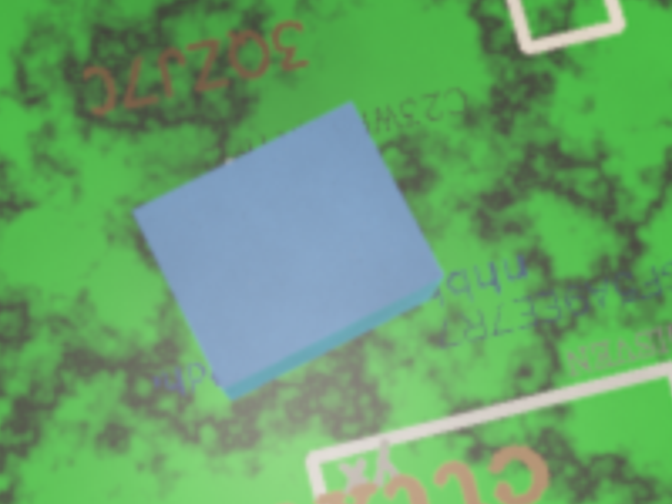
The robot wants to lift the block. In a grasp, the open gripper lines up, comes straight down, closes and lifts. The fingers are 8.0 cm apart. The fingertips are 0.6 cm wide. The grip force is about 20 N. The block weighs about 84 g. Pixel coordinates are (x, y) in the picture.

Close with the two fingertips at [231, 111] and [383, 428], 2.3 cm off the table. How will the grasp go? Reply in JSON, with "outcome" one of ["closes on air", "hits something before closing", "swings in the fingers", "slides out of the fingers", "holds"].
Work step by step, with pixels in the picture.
Way in: clear.
The fingers overlap it by 1.8 cm from their tips.
Width at the pads: 4.2 cm
Once gripped, the pads press on it head-on.
Weight: about 84 g
Center of mass: [288, 257], 0.3 cm horizontally from the middle of where it's gripped
The pads can hold that.
Answer: {"outcome": "holds"}
